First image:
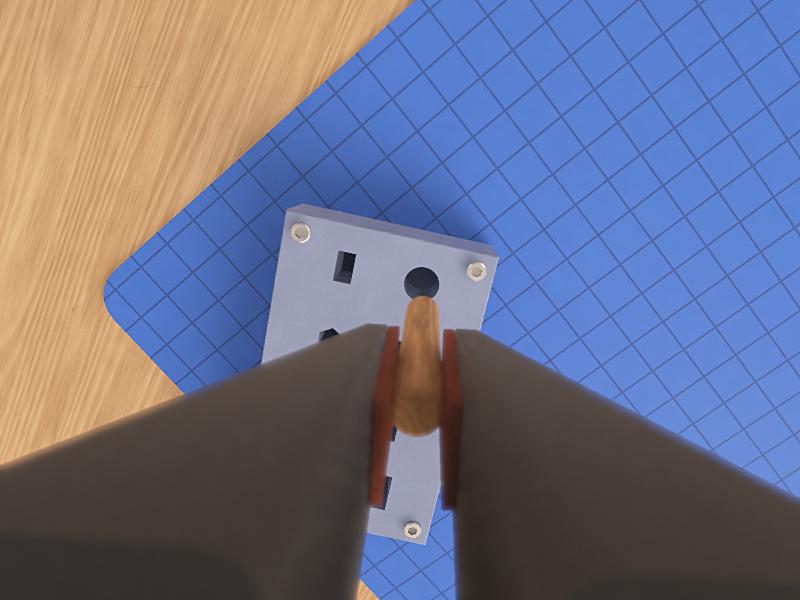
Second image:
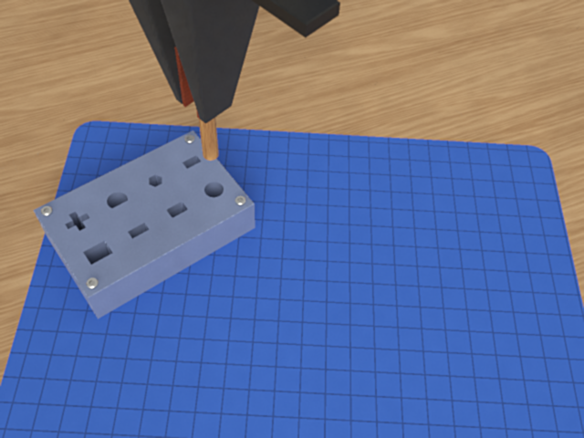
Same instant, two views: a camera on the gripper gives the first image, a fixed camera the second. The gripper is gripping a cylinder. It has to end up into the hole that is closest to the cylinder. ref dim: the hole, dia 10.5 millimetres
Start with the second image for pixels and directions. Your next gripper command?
It's lined up and straight, so push it straight in.
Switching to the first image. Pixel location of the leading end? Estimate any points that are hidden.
(422, 311)
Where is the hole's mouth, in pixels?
(421, 284)
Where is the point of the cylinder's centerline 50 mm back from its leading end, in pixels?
(418, 385)
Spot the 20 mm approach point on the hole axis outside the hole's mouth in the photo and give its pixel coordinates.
(420, 299)
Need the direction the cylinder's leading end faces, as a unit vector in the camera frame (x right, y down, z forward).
[0.03, -0.24, 0.97]
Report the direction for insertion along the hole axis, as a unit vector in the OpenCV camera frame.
[0.03, -0.24, 0.97]
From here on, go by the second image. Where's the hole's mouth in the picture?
(214, 189)
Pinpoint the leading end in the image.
(210, 155)
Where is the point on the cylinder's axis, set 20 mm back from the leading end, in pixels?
(208, 129)
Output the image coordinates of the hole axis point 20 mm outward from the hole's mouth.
(211, 167)
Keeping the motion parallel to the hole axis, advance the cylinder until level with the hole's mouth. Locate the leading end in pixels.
(214, 190)
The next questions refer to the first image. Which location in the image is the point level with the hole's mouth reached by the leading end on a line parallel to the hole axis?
(423, 285)
